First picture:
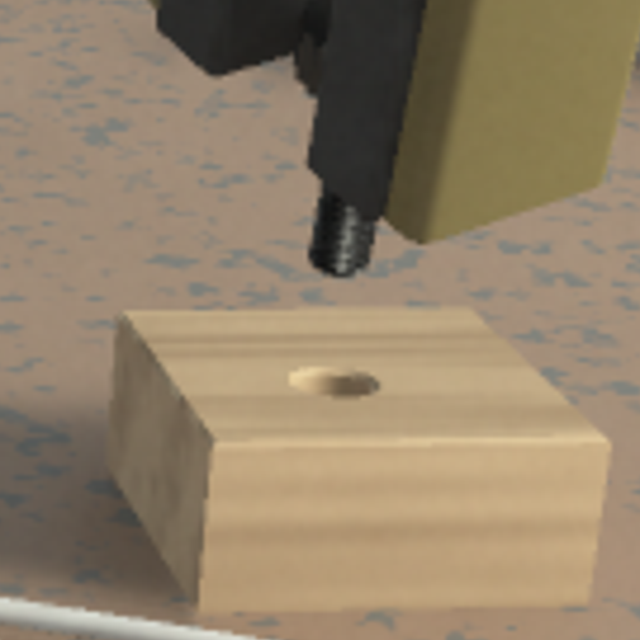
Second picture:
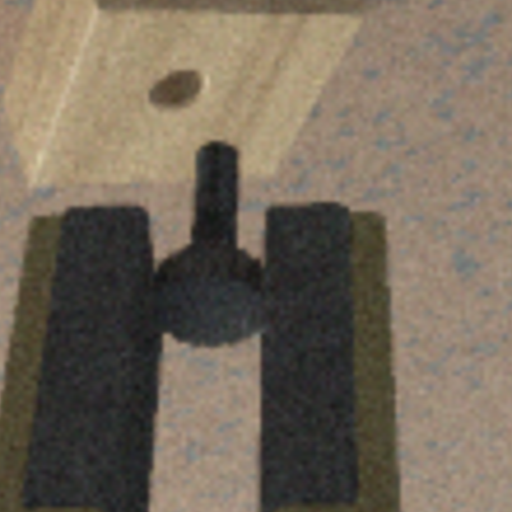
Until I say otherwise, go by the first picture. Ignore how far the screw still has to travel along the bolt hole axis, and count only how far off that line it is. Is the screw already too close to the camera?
No
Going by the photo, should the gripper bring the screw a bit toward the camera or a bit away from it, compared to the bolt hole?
A bit toward the camera, 1.7 mm.
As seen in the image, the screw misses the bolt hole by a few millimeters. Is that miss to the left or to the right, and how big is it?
To the left, 0.7 mm
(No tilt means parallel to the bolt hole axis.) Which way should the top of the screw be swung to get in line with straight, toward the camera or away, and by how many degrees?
Away from the camera, 21°
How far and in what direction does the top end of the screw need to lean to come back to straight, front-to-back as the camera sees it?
21° away from the camera
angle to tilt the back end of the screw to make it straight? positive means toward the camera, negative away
-21°
